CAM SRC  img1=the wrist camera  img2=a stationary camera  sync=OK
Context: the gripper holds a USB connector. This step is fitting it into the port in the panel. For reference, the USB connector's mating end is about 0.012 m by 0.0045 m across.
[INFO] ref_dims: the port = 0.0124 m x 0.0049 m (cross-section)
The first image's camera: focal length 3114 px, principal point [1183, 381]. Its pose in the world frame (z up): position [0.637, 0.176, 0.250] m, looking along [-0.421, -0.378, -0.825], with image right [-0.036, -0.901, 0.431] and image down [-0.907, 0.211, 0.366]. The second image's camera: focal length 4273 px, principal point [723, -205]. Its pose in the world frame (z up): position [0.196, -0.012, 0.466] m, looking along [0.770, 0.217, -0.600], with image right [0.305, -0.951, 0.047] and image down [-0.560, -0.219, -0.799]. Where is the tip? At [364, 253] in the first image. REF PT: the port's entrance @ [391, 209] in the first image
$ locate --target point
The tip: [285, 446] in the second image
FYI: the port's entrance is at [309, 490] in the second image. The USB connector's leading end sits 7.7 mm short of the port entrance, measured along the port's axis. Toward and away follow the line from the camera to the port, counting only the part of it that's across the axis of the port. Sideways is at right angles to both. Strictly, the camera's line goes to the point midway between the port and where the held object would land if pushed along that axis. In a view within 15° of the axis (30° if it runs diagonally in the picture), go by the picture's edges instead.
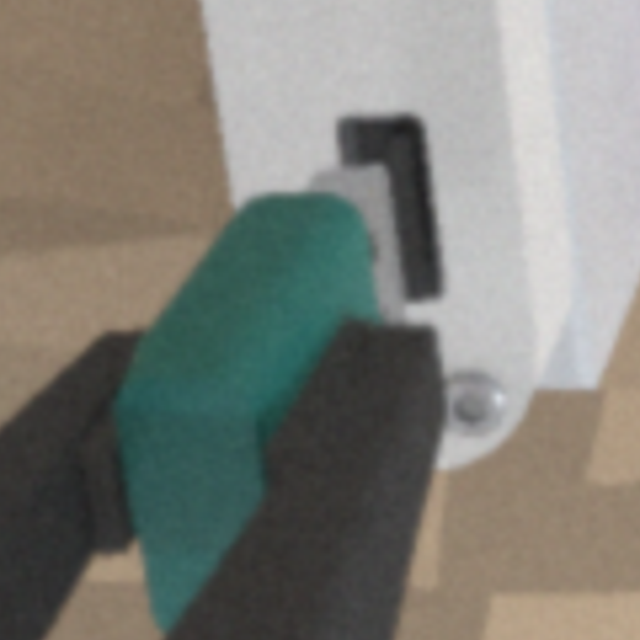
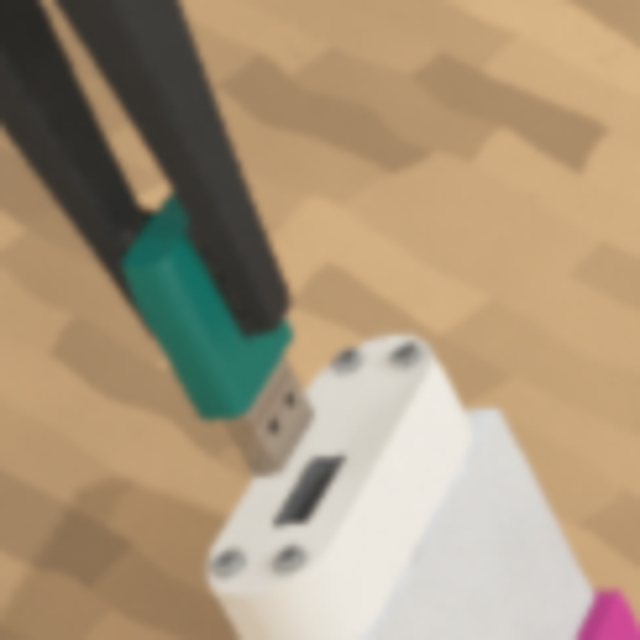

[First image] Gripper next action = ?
It's lined up and straight, so guide it straight in.
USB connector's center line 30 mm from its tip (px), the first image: [237, 456]
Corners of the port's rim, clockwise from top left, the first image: [342, 122], [417, 120], [439, 294], [366, 296]
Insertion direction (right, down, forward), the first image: [0.00, -0.41, 0.91]
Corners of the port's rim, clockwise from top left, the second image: [312, 459], [343, 457], [306, 521], [275, 523]
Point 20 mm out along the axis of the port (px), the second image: [247, 375]
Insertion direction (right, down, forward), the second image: [0.36, 0.82, 0.44]
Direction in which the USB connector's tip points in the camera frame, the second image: [0.36, 0.82, 0.44]
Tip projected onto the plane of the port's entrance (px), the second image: [309, 490]
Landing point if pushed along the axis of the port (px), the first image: [391, 209]
